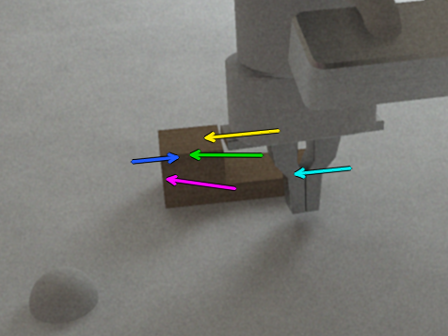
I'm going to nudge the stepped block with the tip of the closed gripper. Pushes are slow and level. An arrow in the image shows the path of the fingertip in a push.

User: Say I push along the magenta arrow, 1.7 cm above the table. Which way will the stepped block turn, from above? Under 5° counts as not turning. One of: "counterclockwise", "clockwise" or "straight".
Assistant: clockwise
